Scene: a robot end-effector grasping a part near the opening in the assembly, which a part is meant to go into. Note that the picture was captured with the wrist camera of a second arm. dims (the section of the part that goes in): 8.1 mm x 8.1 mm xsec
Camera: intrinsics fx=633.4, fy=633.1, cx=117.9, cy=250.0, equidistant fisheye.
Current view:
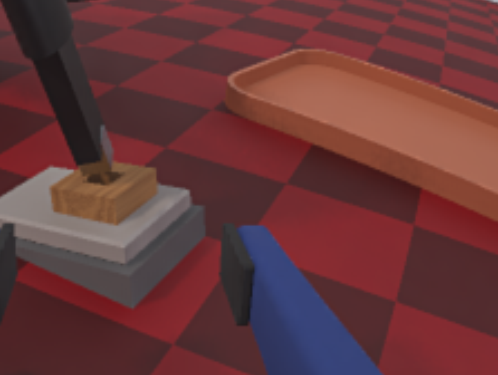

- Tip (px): (98, 164)
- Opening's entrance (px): (103, 177)
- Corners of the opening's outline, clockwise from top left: (81, 181), (99, 169), (124, 173), (107, 185)
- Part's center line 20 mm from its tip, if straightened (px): (90, 93)
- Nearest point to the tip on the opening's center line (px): (101, 161)
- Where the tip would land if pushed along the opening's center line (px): (100, 179)

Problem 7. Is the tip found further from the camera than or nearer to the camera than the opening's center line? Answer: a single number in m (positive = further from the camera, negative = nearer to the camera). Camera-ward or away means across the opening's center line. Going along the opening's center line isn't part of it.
-0.0014

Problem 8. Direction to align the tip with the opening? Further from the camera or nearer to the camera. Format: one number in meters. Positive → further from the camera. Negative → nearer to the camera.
0.0014

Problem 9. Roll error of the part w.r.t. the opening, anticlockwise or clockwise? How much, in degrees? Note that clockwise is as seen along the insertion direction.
Can't tell exactly from this view: probably between 2 degrees anticlockwise and 37 degrees anticlockwise. A closer look or another angle would help.

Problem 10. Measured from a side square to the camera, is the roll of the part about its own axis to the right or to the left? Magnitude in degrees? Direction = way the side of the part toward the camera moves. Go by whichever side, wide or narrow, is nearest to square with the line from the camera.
Hard to tell from this view: probably between 31 degrees left and 4 degrees right. A closer look or another angle would help.

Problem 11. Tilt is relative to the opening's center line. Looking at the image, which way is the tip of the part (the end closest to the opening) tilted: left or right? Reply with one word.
right

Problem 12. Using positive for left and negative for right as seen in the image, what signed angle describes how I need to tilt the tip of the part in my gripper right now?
11°

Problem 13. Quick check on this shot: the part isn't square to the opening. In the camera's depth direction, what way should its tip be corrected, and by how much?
Toward the camera, 17°

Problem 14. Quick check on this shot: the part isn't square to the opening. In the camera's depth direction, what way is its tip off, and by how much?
Away from the camera, 17°
